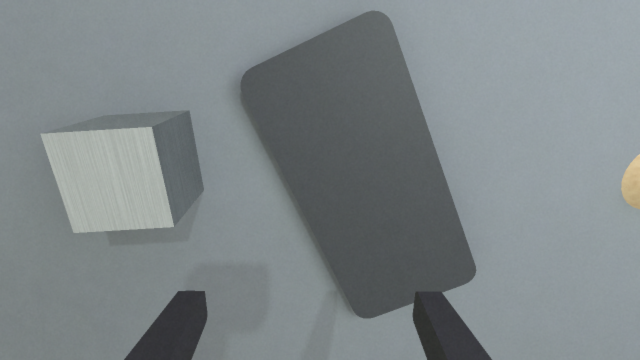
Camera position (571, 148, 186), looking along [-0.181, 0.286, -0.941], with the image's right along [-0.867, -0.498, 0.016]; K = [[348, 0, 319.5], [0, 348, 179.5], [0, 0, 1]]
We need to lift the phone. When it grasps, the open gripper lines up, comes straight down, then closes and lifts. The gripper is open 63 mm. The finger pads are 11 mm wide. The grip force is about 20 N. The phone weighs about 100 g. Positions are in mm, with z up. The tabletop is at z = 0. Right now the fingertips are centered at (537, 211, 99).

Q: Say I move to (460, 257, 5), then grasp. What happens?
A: It slips out as the fingers close.

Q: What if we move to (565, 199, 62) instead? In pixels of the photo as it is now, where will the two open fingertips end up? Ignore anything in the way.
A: (179, 186) and (345, 187)
